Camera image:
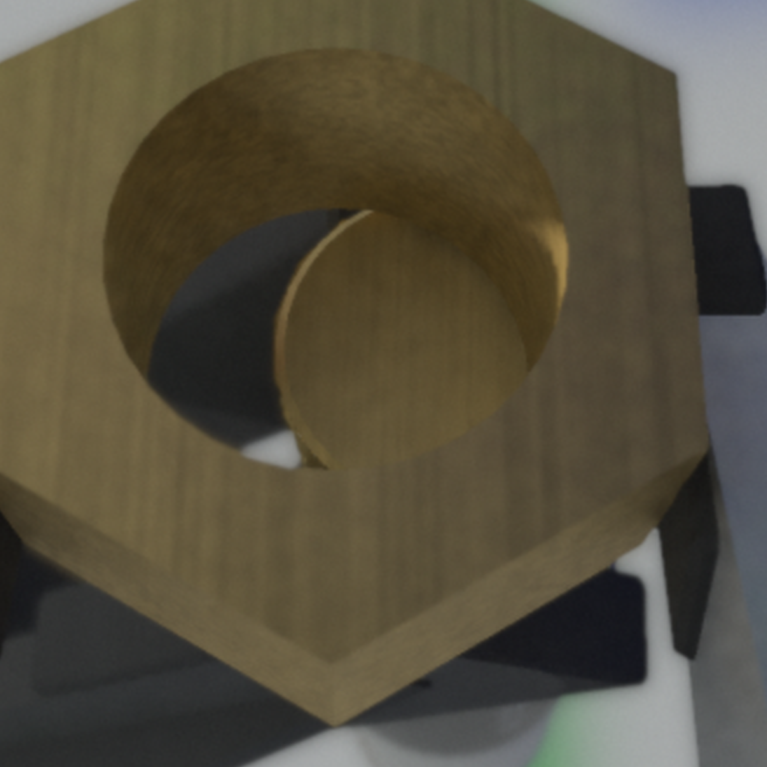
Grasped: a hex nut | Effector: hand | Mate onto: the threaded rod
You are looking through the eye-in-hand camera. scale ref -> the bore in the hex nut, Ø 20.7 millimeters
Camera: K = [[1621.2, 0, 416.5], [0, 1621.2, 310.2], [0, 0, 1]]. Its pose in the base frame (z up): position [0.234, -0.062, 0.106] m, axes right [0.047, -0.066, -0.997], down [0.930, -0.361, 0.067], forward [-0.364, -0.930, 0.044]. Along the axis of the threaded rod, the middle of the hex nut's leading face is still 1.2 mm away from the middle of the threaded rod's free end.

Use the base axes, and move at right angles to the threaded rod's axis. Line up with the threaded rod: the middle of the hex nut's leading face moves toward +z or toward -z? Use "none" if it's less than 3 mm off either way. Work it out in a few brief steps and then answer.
Move to the right ≈ 6.1 mm, along [-0.05, -0.05, -1.00]
Move further from the camera ≈ 2.0 mm, along [-1.00, 0.00, 0.05]
z: 6.1 × -1.0 + 2.0 × 0.05 = -6.0 mm
=> -z
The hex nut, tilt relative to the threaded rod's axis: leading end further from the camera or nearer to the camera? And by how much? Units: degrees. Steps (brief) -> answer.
Leading end at (338, 379)
10 mm back along its center line: (337, 308)
If it were straight, that would be at (325, 312)
The difference has a component of 3.5 px further from the camera
At about 19.16 px/mm, that's 3.5 / 19.16 = 0.2 mm
Its tail end leans asin(0.2 / 10) = 1° that way, so its leading end points nearer to the camera
=> Nearer, 1°
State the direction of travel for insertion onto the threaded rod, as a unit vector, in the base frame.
[0.00, -1.00, 0.05]
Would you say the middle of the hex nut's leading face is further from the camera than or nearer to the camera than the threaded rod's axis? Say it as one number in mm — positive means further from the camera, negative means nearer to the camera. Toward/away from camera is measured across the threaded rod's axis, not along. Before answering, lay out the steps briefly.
Leading end at (338, 379), threaded rod at (447, 342)
Gap along the axis ≈ 1.2 mm
Pushed straight on, it lands at (340, 386)
Its miss has a component of 33.5 px nearer to the camera
Scale that way ≈ 17.09 px/mm
Offset = 33.5 / 17.09 = 2.0 mm
=> -2.0
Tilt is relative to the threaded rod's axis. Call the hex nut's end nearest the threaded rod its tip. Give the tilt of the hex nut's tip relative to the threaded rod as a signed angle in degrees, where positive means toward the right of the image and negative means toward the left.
-3°
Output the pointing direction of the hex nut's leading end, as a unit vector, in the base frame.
[0.02, -0.99, 0.10]
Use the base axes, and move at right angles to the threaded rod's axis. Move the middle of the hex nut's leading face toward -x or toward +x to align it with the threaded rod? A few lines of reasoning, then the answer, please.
Move to the right ≈ 6.1 mm, along [-0.05, -0.05, -1.00]
Move further from the camera ≈ 2.0 mm, along [-1.00, 0.00, 0.05]
x: 6.1 × -0.05 + 2.0 × -1.0 = -2.3 mm
=> -x
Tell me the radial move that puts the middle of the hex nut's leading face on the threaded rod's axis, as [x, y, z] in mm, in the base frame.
[-2.3, -0.3, -6.0]
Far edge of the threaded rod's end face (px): (430, 195)
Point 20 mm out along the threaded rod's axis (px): (446, 185)
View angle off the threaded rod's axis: 20°
